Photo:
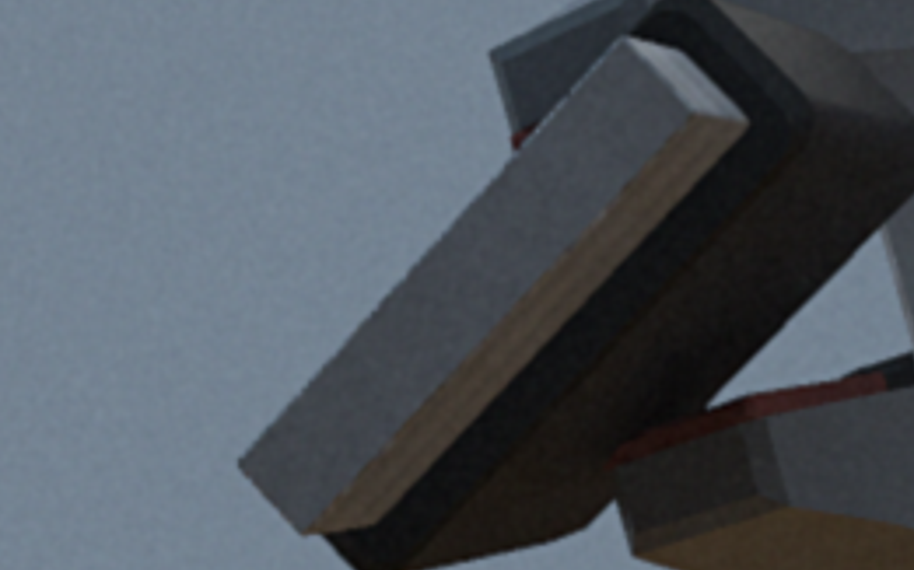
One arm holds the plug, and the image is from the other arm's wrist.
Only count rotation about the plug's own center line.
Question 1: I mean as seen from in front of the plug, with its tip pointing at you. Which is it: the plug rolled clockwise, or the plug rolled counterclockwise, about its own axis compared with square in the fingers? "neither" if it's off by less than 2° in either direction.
Counterclockwise

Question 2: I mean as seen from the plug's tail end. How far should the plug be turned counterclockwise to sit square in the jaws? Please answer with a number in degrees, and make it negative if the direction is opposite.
28
